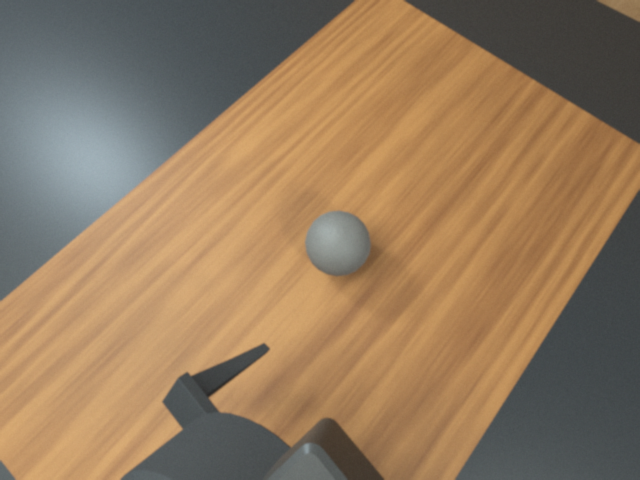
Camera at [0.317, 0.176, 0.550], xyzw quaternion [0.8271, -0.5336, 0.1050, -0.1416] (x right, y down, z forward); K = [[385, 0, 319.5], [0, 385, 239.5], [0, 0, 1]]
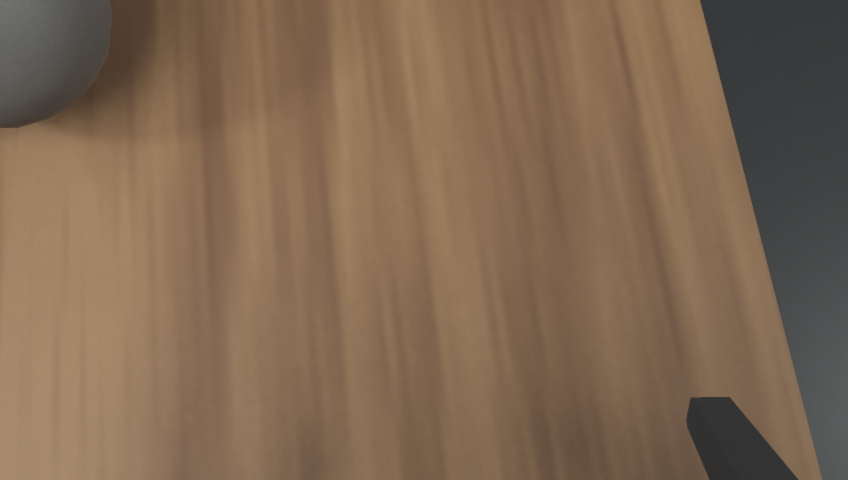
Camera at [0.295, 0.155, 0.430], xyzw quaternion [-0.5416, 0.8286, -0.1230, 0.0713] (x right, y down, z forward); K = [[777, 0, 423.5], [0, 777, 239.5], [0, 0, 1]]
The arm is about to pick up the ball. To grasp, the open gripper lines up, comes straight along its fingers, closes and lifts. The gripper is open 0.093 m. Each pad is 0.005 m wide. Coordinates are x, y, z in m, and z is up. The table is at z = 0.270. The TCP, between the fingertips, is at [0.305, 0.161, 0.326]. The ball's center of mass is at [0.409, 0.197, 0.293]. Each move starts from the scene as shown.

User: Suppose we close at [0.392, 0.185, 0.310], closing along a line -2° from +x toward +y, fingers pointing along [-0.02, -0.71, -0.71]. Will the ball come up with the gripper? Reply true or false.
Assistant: false

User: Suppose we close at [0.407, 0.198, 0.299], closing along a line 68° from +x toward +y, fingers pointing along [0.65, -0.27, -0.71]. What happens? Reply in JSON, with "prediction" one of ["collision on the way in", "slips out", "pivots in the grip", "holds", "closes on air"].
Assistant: {"prediction": "holds"}

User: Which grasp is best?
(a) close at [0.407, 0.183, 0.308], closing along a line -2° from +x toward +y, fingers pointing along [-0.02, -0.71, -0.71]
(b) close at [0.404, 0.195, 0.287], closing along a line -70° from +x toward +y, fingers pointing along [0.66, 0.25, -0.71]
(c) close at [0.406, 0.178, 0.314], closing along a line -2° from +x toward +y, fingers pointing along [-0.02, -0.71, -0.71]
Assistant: (b)

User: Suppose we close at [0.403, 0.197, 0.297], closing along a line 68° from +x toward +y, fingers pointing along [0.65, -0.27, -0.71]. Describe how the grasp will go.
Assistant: It's held firmly, and lifts cleanly.

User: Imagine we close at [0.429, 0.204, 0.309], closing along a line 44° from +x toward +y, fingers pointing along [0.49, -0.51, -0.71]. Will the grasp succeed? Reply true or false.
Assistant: false

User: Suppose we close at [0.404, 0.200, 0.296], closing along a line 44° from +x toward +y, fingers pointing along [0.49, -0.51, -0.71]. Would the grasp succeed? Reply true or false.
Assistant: true
